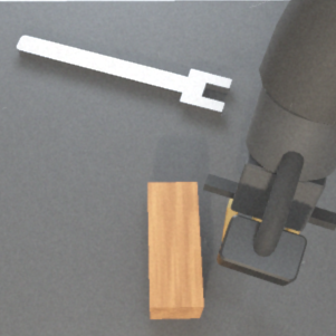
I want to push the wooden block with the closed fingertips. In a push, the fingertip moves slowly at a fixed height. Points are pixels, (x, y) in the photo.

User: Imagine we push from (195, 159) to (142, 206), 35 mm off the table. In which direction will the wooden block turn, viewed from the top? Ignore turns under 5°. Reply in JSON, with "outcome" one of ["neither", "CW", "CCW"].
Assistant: {"outcome": "CCW"}
